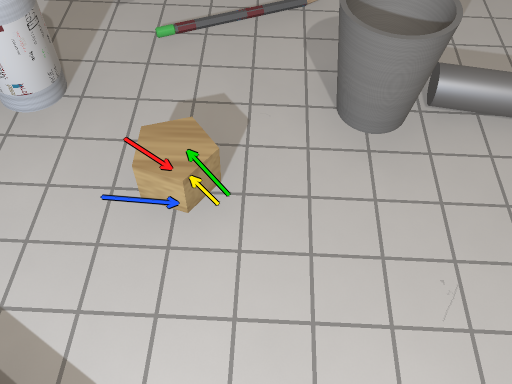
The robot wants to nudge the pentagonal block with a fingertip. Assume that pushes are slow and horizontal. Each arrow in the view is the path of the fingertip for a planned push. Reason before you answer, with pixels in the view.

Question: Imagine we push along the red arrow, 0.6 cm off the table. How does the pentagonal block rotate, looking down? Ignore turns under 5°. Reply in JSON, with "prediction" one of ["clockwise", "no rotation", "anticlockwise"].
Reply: Center of mass: (176, 164)
Path: (125, 139) to (170, 168)
The line of the push goes through the center of mass.
That leaves almost no lever to turn it.
Answer: {"prediction": "no rotation"}
